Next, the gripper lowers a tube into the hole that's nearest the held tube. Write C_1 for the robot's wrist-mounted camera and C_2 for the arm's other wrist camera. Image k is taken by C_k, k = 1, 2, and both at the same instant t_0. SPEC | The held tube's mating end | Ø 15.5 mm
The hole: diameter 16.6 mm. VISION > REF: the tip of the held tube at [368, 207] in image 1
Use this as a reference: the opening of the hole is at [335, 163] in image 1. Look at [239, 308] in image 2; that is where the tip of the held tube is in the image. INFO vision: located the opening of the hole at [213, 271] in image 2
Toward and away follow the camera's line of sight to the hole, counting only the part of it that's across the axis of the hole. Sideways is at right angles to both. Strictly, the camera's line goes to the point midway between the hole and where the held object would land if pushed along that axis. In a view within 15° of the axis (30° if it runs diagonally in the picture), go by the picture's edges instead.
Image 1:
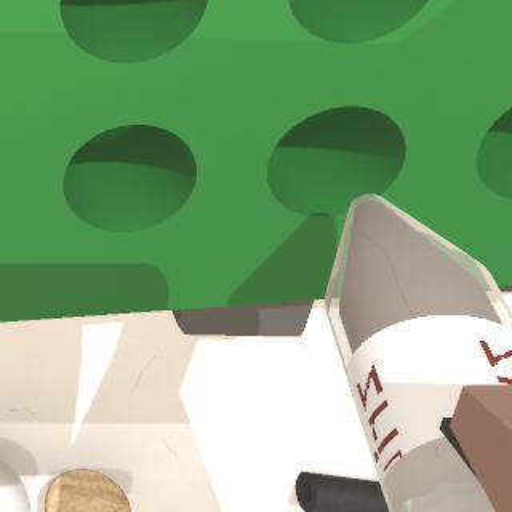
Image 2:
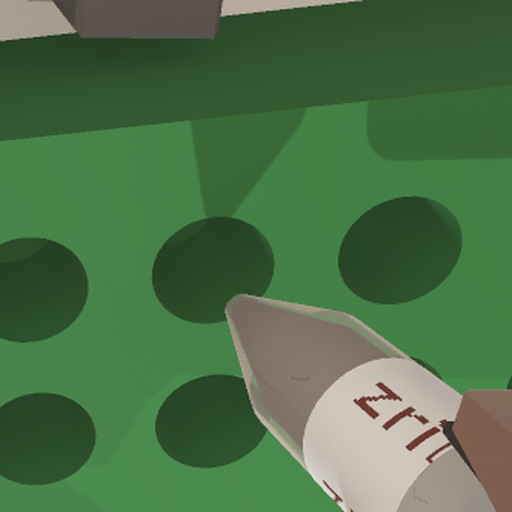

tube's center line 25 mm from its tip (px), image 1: [448, 394]
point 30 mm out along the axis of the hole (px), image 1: [486, 354]
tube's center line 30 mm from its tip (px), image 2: [432, 480]
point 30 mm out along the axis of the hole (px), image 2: [325, 437]
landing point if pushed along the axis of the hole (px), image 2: [214, 270]
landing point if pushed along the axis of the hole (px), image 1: [334, 164]
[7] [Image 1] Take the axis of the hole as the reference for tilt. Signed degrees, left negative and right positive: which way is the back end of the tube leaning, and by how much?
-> -10°
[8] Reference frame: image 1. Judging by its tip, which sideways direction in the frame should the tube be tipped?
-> Left
